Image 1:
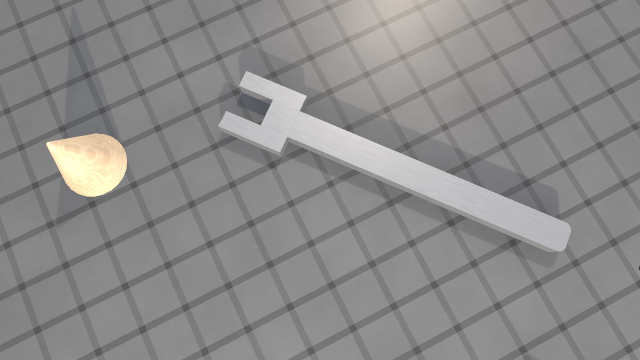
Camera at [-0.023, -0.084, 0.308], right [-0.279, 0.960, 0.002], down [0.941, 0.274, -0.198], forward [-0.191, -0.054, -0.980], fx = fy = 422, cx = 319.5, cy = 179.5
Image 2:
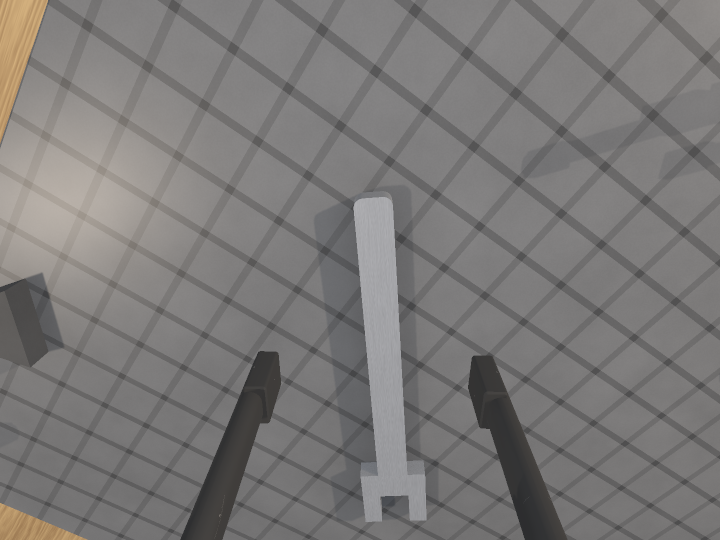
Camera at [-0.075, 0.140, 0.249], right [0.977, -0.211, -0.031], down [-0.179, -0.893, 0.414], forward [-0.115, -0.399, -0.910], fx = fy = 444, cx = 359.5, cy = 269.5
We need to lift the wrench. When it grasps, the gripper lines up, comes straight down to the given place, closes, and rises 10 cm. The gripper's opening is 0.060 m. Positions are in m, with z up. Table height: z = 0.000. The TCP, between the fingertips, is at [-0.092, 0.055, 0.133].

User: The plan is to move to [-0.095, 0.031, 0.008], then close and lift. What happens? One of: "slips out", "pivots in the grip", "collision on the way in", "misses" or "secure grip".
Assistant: pivots in the grip

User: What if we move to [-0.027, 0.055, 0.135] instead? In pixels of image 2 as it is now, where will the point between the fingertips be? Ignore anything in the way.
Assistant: [589, 340]

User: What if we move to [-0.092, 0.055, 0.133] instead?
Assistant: [374, 369]
